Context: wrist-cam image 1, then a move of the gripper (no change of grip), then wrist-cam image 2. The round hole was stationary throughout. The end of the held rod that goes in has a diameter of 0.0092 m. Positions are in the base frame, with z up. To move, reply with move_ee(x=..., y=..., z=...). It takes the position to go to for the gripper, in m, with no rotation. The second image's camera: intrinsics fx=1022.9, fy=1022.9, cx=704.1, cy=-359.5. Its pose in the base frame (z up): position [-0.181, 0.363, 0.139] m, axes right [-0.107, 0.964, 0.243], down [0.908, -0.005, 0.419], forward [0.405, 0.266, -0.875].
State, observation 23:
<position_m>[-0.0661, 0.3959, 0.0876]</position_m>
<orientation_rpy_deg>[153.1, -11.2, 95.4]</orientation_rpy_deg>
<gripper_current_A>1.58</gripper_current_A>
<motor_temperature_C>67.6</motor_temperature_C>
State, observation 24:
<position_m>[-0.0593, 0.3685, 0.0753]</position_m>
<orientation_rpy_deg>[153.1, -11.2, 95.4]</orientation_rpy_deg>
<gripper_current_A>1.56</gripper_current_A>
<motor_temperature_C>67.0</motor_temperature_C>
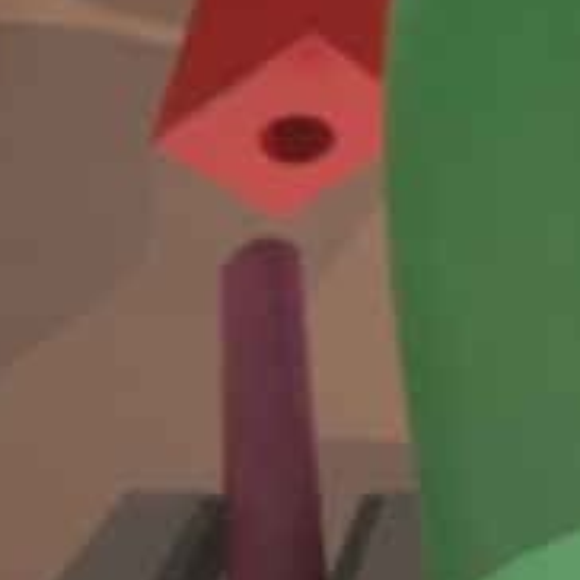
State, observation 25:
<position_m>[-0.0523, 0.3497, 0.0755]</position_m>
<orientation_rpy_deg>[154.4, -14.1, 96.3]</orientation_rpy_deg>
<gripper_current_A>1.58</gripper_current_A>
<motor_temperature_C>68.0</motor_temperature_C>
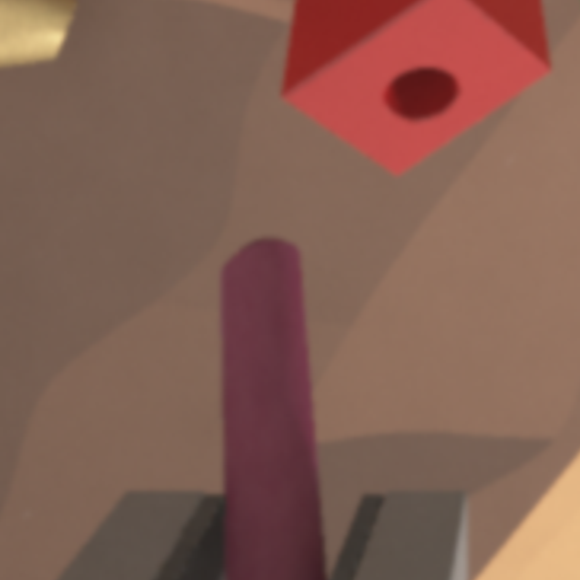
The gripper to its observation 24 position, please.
move_ee(x=-0.0593, y=0.3685, z=0.0753)
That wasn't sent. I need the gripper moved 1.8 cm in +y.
move_ee(x=-0.0523, y=0.3677, z=0.0755)
